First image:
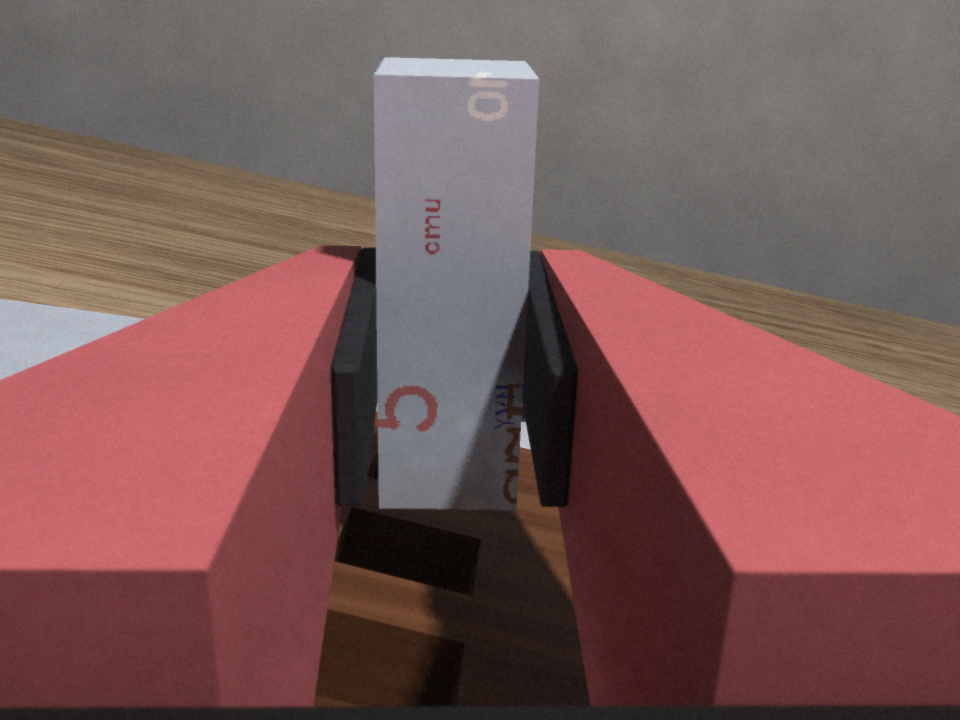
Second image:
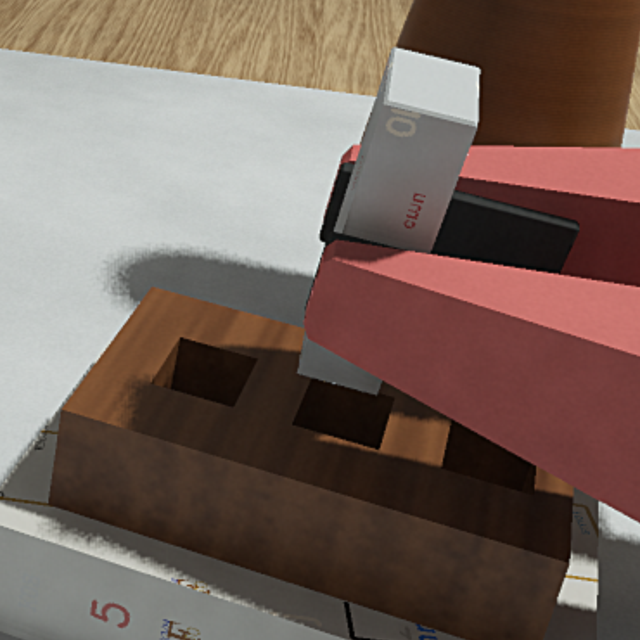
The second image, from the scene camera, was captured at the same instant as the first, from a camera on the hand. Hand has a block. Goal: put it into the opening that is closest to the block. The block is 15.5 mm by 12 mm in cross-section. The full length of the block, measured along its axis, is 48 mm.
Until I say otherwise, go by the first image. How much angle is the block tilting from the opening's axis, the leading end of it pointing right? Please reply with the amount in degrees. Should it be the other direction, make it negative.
11
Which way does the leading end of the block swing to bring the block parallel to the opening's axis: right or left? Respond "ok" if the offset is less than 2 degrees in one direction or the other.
left
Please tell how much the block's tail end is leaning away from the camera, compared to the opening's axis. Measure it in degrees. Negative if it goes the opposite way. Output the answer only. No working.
-5
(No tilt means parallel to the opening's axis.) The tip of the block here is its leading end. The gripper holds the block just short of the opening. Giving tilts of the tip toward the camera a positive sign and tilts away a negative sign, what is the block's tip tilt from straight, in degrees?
-5°
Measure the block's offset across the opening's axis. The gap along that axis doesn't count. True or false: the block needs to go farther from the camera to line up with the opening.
False
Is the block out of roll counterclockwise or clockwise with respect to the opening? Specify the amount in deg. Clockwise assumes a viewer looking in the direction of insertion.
counterclockwise, 7 degrees
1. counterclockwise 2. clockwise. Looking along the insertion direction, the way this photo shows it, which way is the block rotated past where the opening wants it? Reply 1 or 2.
1
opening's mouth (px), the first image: (409, 548)
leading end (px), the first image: (447, 484)
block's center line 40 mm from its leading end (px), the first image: (454, 145)
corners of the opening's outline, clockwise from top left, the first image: (352, 506), (481, 539), (472, 596), (328, 560)
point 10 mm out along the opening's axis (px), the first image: (426, 474)
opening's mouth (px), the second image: (344, 410)
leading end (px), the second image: (341, 353)
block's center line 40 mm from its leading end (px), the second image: (416, 134)
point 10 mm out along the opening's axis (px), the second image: (358, 354)
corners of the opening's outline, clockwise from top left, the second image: (312, 374), (395, 397), (379, 450), (291, 424)
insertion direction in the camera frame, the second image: [-0.12, 0.89, 0.44]
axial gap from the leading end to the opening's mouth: 8.0 mm
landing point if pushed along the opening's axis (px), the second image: (330, 397)
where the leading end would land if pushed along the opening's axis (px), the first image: (433, 542)
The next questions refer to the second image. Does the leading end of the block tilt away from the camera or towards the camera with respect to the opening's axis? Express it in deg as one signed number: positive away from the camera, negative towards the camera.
11
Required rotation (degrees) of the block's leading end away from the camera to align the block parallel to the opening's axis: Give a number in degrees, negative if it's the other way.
-11
